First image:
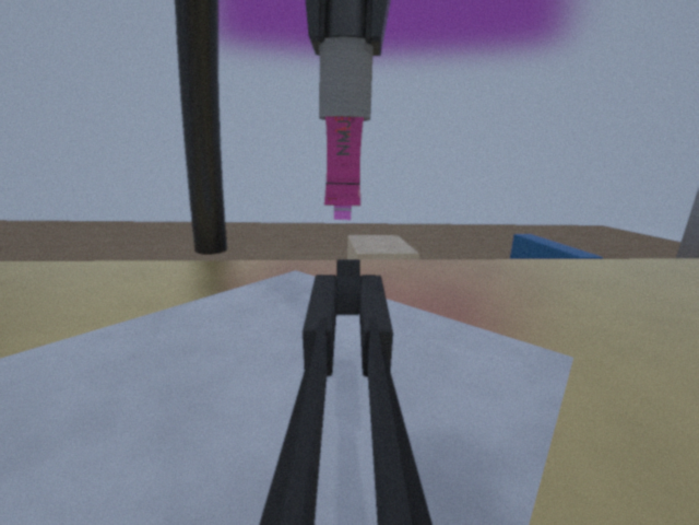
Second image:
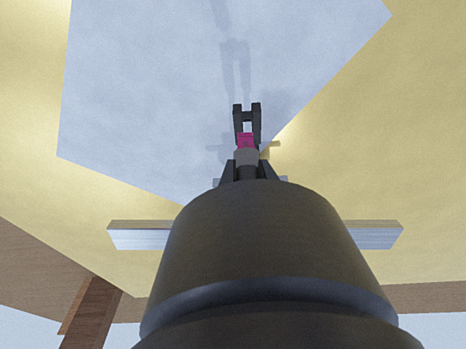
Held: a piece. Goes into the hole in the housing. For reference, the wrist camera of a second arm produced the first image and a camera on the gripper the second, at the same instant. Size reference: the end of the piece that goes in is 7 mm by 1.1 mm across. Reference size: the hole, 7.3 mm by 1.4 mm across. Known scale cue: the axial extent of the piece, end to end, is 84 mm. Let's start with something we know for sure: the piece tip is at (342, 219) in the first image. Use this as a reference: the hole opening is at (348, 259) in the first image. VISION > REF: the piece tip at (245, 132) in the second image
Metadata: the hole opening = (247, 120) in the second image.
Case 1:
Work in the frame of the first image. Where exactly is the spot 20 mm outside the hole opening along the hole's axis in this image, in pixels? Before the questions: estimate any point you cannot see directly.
(348, 211)

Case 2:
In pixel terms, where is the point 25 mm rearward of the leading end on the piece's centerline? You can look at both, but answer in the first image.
(343, 155)

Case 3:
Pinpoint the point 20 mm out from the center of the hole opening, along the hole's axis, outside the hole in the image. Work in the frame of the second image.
(247, 127)

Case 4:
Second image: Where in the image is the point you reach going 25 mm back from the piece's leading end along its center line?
(245, 144)

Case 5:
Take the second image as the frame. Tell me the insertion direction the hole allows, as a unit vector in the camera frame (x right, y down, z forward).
[0.04, -0.56, 0.83]

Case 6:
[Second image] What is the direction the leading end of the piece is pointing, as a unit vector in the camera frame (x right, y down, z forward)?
[0.03, -0.56, 0.83]

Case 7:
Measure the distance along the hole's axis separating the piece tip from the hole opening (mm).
16.6

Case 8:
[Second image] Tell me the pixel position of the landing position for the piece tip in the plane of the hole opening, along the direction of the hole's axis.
(244, 126)

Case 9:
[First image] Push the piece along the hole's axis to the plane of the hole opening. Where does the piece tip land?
(342, 261)

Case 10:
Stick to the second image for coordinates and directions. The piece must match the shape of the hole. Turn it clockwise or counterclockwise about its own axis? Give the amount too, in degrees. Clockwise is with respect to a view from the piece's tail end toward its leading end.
Can't tell exactly from this view: somewhere between 24 degrees clockwise and 10 degrees counterclockwise. I'd look again from closer, or from another side.

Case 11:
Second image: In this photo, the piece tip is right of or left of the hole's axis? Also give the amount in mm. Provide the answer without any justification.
2.4 mm left

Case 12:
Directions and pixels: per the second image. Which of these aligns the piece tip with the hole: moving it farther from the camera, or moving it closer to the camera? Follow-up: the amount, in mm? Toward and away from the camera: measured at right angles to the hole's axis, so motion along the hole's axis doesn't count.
6.5 mm closer

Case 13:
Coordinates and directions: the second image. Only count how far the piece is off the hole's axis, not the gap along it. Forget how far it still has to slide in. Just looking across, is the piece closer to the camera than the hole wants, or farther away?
farther away

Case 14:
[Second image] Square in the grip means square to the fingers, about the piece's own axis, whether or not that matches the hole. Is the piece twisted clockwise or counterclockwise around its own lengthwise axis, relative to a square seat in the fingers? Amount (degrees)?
Can't tell exactly from this view: probably between 11 degrees clockwise and 23 degrees counterclockwise. I'd look again from closer, or from another side.

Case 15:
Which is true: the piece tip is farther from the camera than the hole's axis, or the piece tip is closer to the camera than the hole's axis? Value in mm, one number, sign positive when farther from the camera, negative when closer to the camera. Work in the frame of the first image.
-6.4

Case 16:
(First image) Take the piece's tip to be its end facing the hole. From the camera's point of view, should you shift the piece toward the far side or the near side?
The far side
